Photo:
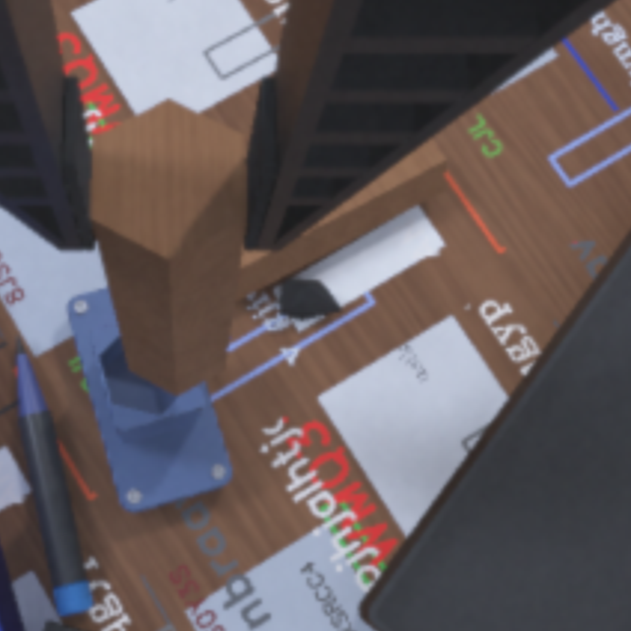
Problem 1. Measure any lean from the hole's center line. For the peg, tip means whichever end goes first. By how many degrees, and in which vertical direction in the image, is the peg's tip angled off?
5° down
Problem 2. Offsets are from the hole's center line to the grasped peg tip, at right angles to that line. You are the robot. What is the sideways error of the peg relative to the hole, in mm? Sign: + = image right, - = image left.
+8.8 mm
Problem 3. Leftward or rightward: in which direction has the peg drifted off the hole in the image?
Rightward
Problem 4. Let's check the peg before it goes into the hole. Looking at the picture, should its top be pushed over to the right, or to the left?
Right
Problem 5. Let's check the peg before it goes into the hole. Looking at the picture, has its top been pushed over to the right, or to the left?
Left
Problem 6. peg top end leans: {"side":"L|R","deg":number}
{"side":"L","deg":3}
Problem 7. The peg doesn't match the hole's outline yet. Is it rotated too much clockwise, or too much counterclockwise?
It's rotated too much clockwise.
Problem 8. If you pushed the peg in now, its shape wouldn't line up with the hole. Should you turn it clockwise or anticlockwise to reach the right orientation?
Turn it anticlockwise.
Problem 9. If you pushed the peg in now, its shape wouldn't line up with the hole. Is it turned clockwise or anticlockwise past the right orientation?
It's turned clockwise past it.
